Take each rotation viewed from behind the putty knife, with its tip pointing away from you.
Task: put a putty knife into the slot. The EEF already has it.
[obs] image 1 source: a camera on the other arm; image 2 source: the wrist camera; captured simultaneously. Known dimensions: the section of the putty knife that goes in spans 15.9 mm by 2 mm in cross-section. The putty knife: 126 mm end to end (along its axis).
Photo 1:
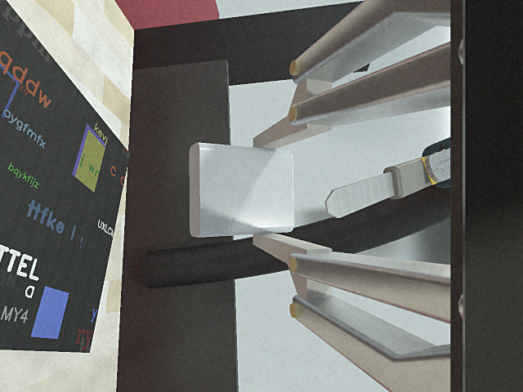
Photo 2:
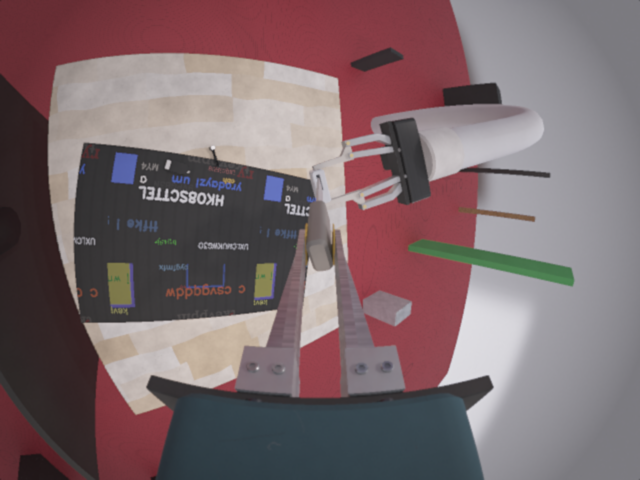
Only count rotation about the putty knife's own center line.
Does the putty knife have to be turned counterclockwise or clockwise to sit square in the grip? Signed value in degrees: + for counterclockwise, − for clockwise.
-14
